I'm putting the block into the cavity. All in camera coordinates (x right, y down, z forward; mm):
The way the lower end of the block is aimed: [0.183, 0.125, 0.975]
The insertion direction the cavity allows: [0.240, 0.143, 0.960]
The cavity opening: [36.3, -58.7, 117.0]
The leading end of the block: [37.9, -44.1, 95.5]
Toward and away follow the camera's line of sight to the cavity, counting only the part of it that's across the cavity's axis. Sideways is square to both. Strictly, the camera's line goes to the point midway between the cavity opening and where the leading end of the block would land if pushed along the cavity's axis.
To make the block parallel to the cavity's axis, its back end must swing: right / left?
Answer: left
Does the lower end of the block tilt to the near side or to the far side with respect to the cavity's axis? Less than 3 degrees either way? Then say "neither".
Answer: neither
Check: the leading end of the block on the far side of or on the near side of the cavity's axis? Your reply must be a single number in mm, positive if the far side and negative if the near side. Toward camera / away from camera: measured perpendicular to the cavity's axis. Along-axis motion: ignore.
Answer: -16
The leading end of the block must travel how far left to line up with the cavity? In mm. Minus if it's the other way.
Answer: 9
